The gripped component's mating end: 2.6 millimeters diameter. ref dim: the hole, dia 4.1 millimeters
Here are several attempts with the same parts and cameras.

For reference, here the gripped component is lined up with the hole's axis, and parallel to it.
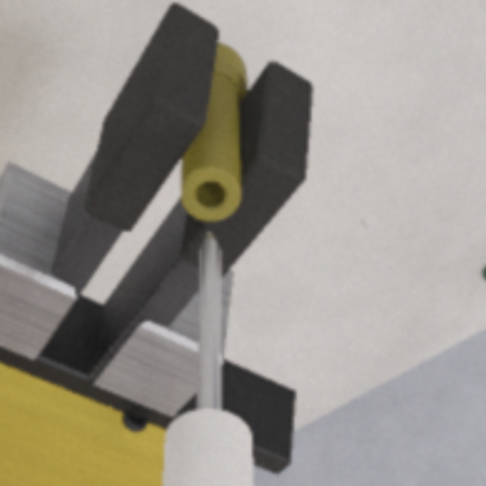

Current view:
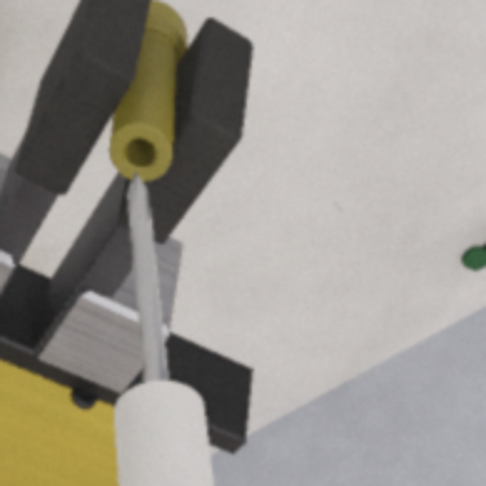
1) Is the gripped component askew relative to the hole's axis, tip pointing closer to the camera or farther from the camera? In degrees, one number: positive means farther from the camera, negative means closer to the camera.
-6
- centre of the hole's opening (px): [140, 154]
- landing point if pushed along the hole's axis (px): [139, 135]

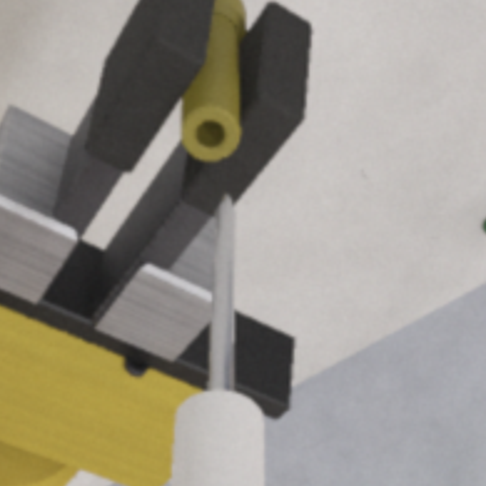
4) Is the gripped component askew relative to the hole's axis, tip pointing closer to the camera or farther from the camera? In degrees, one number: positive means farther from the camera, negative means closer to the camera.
-2
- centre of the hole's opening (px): [210, 135]
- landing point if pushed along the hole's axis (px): [226, 122]

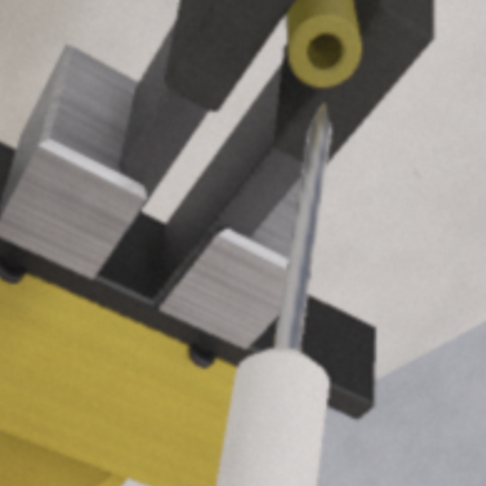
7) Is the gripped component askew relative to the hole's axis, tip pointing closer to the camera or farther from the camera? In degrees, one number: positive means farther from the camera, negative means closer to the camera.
-12
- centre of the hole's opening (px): [325, 53]
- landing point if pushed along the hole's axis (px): [322, 93]

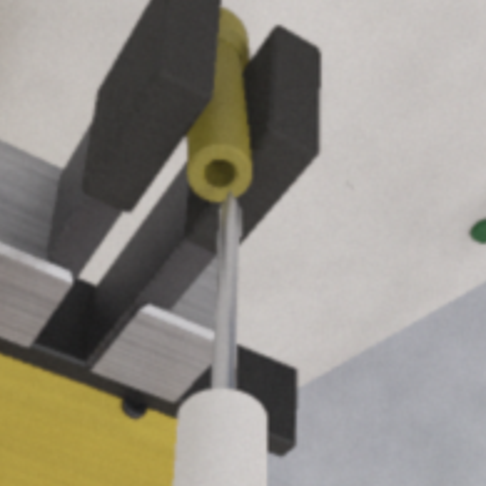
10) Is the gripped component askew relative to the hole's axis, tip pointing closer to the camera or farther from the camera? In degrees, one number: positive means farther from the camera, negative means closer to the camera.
-2
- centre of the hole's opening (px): [220, 175]
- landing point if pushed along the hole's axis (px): [229, 178]

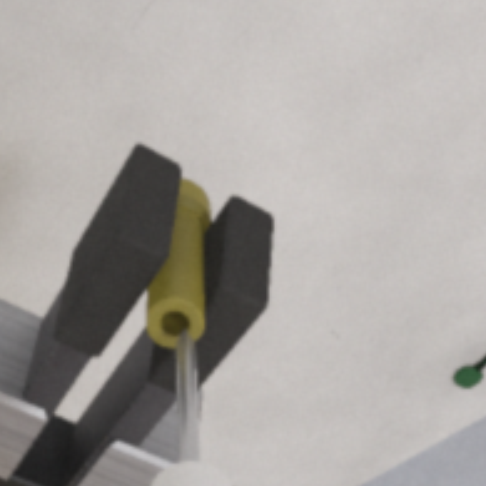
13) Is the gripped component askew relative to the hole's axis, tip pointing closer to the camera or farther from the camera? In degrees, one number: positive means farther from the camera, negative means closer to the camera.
6
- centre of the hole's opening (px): [174, 325]
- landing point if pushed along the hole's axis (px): [184, 329]

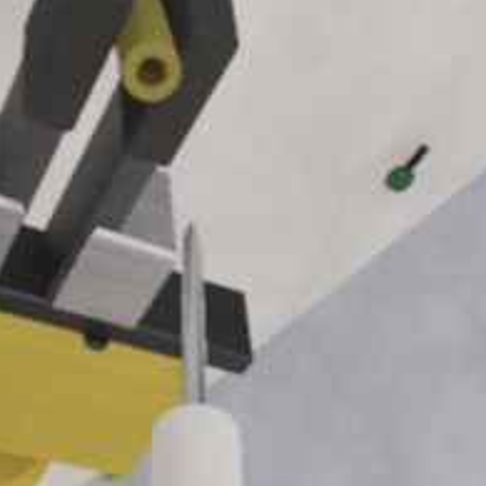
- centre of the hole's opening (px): [151, 73]
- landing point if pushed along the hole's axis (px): [164, 127]

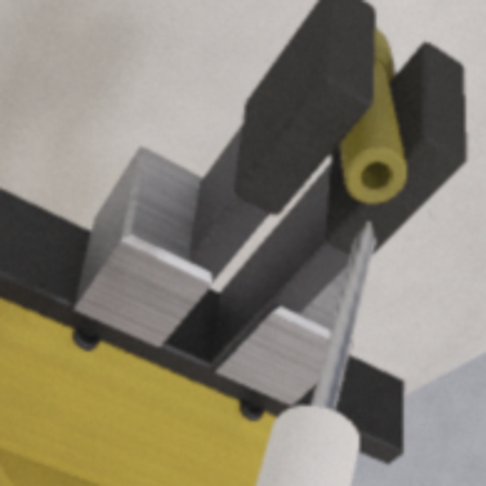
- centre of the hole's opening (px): [376, 177]
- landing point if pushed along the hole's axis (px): [362, 176]
